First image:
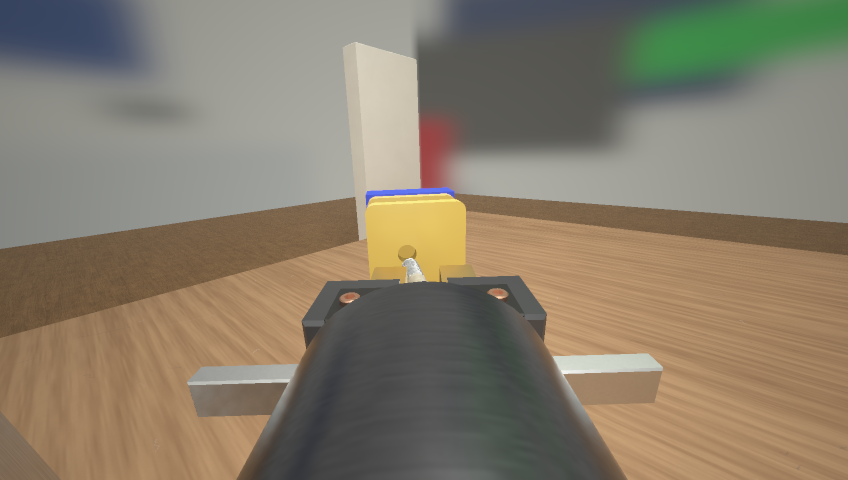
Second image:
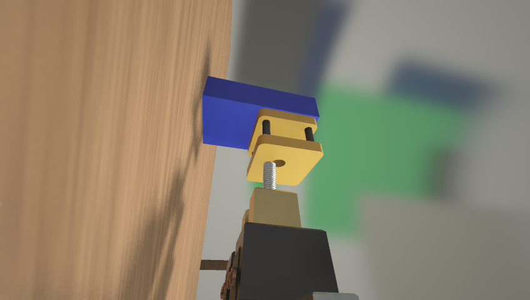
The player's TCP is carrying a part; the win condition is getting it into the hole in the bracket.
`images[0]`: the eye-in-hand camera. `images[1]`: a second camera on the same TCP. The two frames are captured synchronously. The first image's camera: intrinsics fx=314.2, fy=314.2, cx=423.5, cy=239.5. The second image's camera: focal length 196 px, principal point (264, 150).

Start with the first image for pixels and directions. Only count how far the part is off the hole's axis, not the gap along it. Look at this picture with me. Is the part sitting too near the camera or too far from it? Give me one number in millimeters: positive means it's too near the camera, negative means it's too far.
-5.8 mm
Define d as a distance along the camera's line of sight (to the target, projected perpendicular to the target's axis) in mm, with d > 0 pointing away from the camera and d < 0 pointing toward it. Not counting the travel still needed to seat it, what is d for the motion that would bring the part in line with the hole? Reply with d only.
-5.8
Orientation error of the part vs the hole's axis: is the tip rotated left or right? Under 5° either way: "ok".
ok
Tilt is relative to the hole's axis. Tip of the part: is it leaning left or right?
Left.
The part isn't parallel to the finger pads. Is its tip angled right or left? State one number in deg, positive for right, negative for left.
-10
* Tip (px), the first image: (409, 265)
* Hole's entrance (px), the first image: (407, 254)
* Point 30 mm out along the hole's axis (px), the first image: (412, 278)
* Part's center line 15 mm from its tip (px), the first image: (415, 278)
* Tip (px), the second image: (269, 164)
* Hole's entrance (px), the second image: (278, 163)
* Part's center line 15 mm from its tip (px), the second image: (269, 186)
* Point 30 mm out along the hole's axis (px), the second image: (281, 210)
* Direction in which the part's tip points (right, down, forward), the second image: [0.03, -0.84, 0.54]
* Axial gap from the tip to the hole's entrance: 0.8 mm
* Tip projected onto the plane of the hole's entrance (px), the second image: (269, 163)
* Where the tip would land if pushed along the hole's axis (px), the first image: (409, 265)
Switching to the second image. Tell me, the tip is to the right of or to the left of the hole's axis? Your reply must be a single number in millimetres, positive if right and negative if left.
-5.7
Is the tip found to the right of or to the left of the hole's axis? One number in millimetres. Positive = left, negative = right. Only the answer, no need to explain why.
+5.7
